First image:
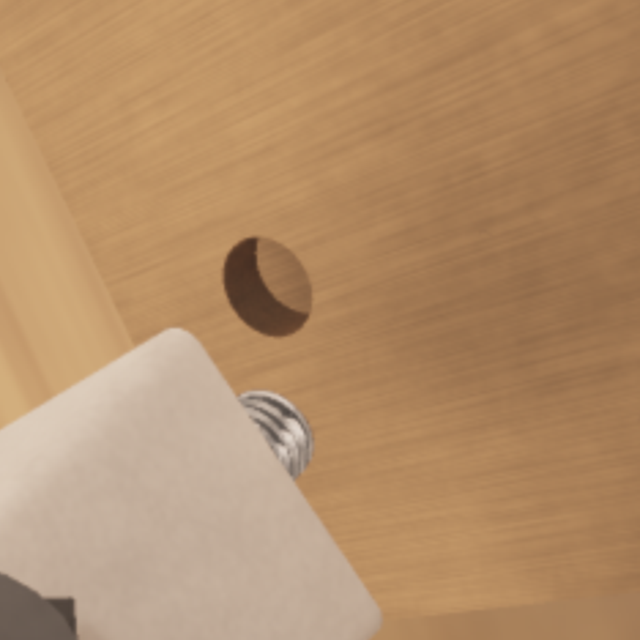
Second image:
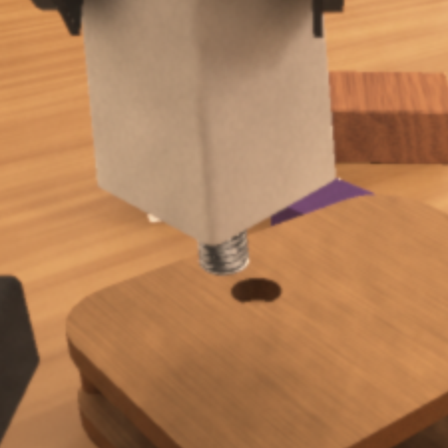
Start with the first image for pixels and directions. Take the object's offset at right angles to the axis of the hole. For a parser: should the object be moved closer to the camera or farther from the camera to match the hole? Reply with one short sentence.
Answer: It should be moved farther from the camera.

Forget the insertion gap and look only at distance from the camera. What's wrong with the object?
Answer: Too close to the camera.

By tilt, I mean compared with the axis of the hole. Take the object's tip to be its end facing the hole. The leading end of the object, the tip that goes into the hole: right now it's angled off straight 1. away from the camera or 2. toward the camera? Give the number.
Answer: 1

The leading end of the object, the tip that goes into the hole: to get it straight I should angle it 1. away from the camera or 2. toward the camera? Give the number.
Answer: 2

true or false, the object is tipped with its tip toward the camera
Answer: false

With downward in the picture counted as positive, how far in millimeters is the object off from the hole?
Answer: +10 mm

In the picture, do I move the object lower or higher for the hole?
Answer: Move it higher in the picture.

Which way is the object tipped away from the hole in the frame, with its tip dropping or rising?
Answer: rising

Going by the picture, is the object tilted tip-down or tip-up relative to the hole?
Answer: tip-up
